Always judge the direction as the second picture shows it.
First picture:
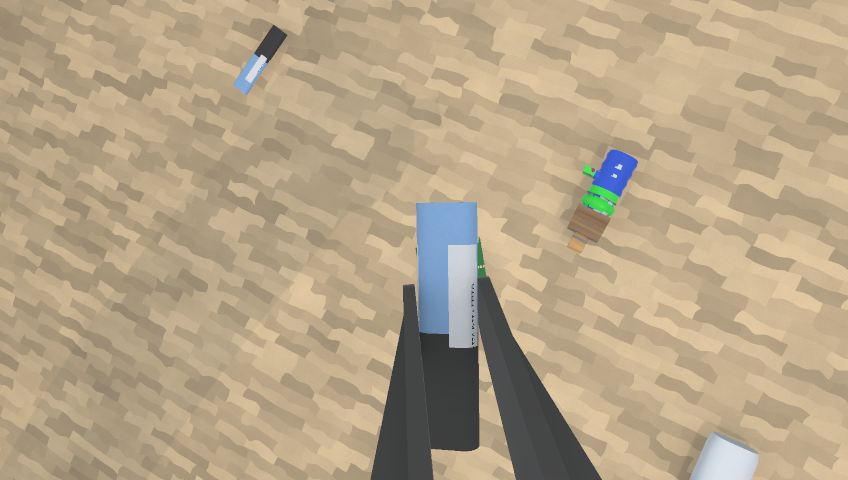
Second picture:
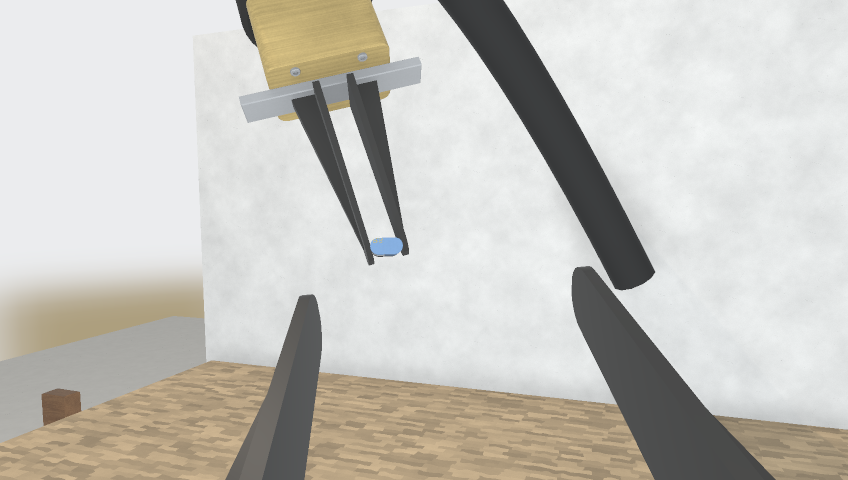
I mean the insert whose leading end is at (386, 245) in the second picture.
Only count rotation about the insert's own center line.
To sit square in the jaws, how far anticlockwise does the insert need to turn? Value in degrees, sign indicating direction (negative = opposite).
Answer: 14
